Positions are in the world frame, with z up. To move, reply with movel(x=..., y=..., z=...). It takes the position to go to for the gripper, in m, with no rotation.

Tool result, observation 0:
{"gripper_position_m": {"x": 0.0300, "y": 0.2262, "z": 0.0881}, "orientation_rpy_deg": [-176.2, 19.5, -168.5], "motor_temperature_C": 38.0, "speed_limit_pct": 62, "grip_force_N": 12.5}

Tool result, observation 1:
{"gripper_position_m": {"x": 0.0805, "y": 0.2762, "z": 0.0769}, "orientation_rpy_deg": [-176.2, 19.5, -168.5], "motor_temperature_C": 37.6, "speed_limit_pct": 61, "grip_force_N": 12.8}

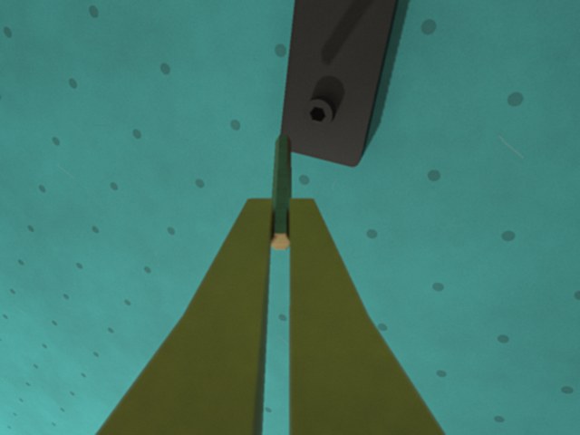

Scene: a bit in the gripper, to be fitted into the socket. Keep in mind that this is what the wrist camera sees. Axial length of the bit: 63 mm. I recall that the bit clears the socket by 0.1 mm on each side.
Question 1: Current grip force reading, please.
12.8 N
